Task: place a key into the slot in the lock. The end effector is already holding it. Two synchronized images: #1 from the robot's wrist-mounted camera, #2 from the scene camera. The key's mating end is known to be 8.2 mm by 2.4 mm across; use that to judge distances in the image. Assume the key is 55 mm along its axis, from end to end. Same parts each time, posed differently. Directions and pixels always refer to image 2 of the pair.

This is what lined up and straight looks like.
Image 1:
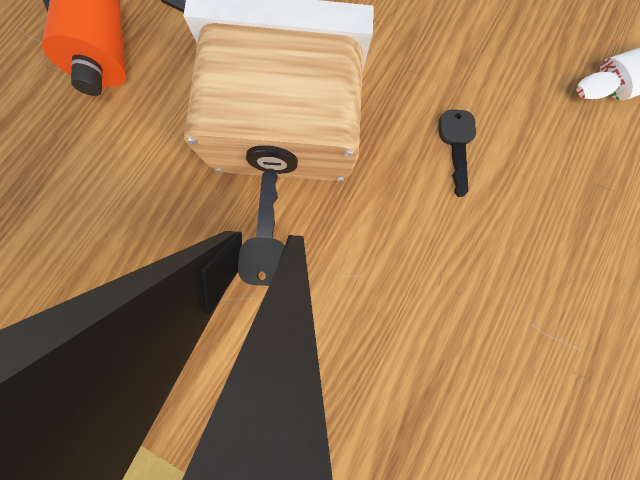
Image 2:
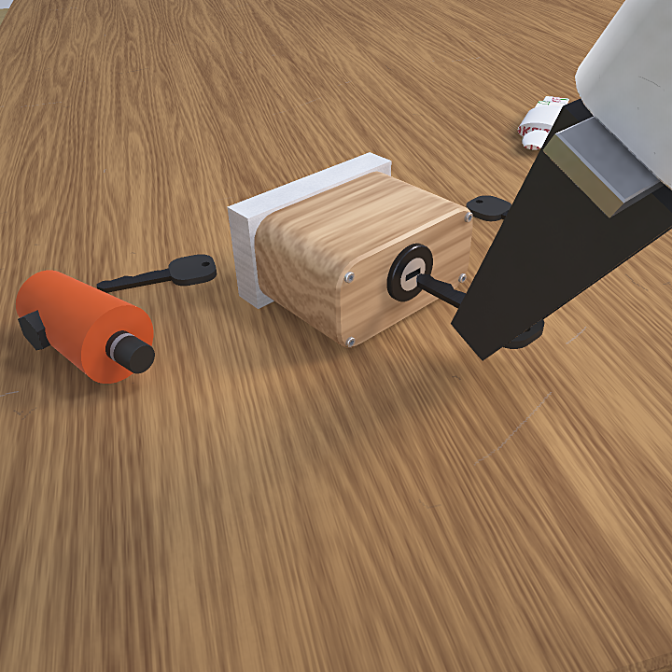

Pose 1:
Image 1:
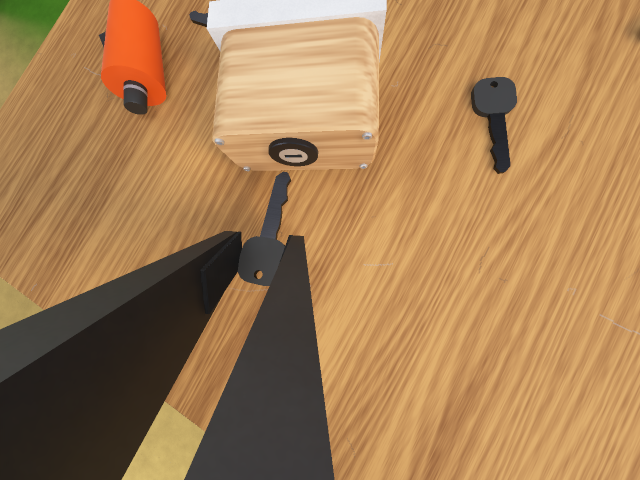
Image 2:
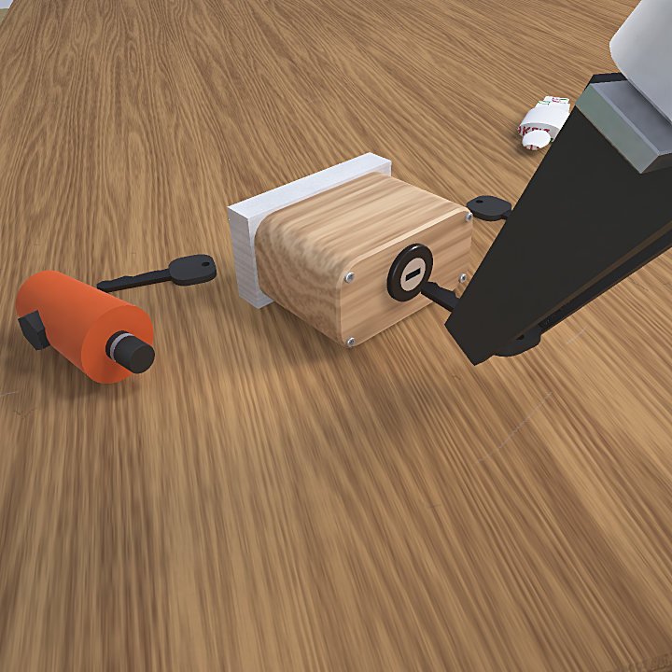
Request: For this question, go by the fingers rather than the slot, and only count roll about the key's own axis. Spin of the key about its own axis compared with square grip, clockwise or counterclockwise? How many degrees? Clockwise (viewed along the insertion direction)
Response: 8.8° counterclockwise
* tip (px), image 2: (424, 284)
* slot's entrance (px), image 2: (413, 274)
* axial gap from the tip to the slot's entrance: 9.0 mm
